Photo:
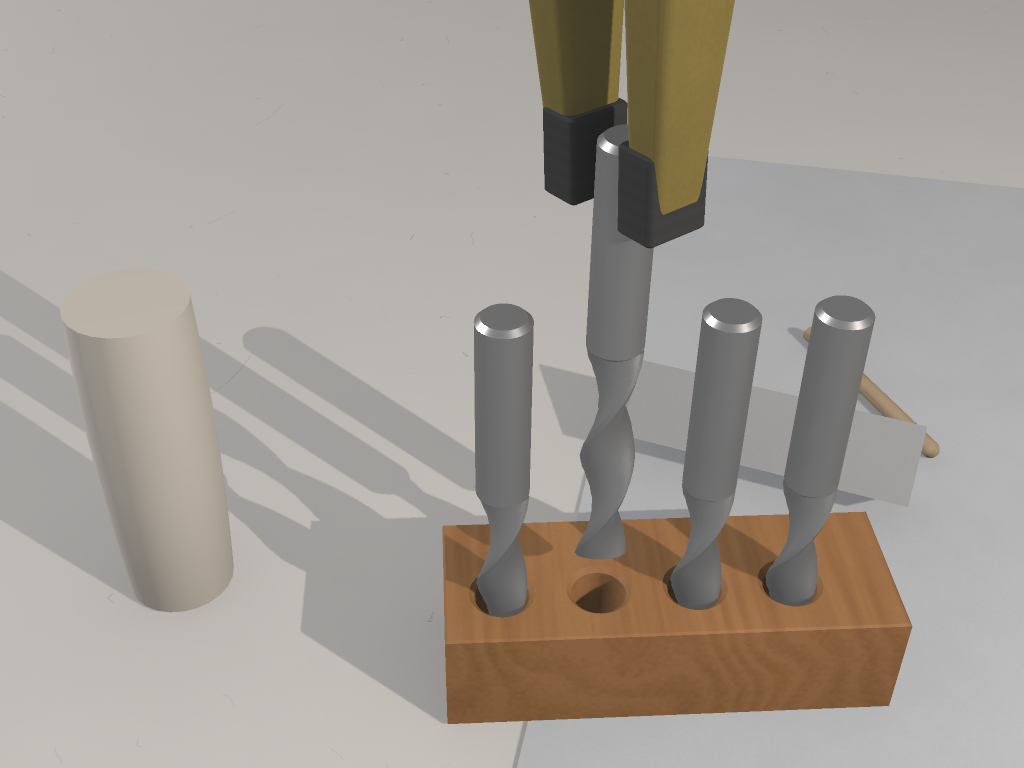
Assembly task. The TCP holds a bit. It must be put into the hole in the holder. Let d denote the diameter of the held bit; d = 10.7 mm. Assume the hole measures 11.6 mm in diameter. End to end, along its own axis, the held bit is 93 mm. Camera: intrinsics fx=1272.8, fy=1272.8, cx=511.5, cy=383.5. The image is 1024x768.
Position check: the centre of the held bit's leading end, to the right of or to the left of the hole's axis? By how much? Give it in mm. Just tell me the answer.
0.3 mm left
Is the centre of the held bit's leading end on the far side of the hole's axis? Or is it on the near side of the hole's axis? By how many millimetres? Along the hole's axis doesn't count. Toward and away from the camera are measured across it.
0.2 mm to the near side
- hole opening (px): [598, 589]
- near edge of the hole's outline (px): [597, 609]
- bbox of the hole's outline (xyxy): [571, 569, 626, 609]
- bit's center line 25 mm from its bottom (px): [607, 458]
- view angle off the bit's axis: 45 degrees
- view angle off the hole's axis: 44 degrees
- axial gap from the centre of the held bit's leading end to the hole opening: 11.4 mm
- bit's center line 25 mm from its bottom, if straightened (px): [607, 458]
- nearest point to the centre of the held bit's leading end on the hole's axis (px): [601, 550]
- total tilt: 0 degrees
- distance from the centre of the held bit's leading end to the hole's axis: 0.3 mm
